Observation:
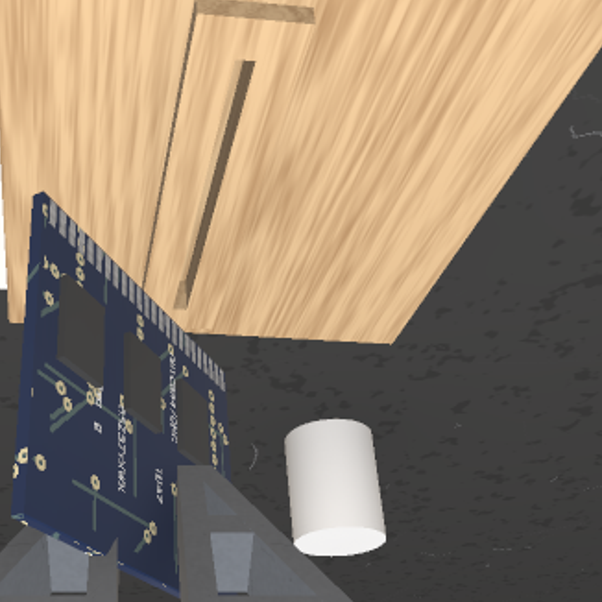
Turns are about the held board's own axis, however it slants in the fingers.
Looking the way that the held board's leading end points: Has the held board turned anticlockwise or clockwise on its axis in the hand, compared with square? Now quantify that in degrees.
31° anticlockwise

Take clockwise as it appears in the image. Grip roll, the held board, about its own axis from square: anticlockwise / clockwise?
anticlockwise

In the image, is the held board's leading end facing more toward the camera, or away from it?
away

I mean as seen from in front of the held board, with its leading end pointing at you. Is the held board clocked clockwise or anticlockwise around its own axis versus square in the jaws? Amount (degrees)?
31° clockwise
